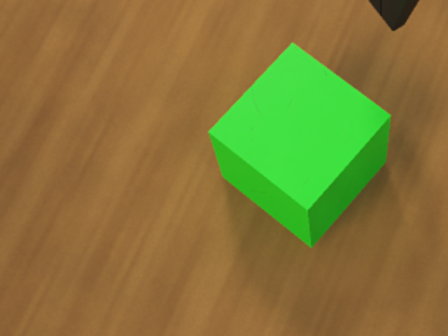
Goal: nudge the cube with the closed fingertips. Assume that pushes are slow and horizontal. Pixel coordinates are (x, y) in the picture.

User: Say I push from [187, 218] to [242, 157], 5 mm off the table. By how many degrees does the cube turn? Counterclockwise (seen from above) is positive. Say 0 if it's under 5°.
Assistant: -18
